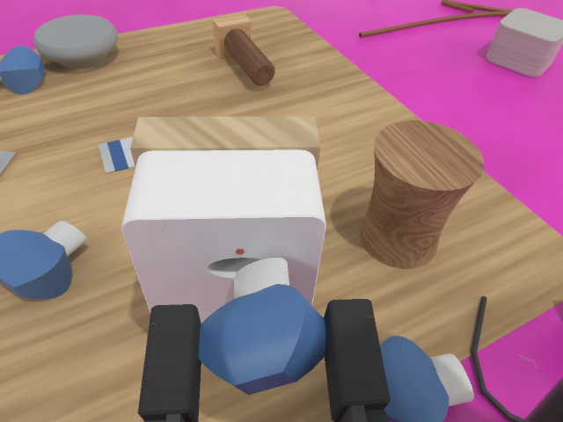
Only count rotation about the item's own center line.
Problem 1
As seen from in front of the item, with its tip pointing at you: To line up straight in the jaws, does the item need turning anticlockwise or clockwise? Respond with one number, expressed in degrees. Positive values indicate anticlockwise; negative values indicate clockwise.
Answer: 30

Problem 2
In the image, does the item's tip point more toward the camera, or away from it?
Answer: Away

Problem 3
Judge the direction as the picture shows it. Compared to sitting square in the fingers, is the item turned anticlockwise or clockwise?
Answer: Anticlockwise
